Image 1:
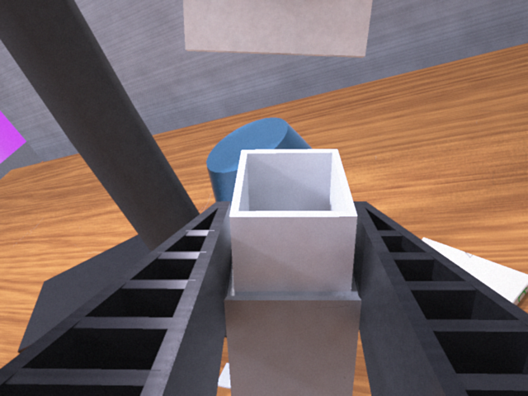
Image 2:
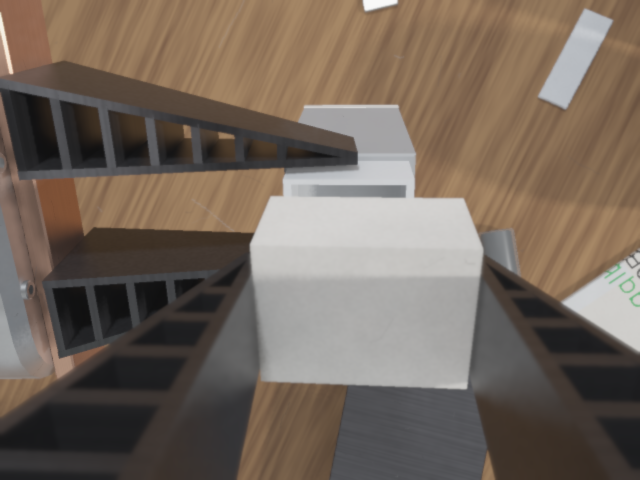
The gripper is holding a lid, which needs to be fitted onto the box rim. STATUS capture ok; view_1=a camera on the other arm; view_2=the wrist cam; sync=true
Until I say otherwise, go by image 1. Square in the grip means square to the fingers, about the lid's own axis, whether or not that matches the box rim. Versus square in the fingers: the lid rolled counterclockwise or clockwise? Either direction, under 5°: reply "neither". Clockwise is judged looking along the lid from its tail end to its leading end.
neither
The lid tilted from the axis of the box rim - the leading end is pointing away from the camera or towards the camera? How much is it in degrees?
Away, 1°
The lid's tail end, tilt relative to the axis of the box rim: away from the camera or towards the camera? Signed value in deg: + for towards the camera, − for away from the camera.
+1
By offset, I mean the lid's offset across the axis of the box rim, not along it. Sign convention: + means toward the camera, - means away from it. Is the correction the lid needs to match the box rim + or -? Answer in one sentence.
The correction is +.
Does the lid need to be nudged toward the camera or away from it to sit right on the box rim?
Toward it
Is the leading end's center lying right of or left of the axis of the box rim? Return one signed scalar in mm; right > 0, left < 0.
-3.1
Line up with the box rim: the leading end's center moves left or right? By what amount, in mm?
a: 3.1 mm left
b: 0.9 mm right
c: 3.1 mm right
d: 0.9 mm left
c
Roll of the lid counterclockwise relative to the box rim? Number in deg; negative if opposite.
0
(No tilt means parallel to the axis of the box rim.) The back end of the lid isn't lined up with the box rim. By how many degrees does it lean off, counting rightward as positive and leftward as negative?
+3°
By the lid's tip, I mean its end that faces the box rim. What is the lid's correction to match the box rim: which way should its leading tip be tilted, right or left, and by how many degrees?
Right, 3 degrees
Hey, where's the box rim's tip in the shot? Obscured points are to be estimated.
[291, 178]
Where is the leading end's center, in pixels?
[275, 33]
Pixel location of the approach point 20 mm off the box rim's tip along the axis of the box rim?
[291, 83]
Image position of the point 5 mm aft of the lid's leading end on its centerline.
[276, 4]
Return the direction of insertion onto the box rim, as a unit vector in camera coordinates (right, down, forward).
[0.02, 0.89, 0.47]
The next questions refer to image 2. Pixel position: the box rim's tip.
[348, 223]
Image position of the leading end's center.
[364, 260]
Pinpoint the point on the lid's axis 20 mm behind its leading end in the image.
[363, 315]
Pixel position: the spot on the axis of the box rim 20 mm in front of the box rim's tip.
[347, 256]
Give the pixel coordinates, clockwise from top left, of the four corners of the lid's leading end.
[271, 195], [463, 198], [451, 320], [278, 315]
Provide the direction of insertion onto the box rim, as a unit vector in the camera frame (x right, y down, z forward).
[0.06, -0.39, 0.92]
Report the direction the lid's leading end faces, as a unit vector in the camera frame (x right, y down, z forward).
[0.08, -0.44, 0.90]
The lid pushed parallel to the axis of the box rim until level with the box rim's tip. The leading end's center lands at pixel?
[363, 211]
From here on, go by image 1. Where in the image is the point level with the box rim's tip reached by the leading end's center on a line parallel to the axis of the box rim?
[276, 171]
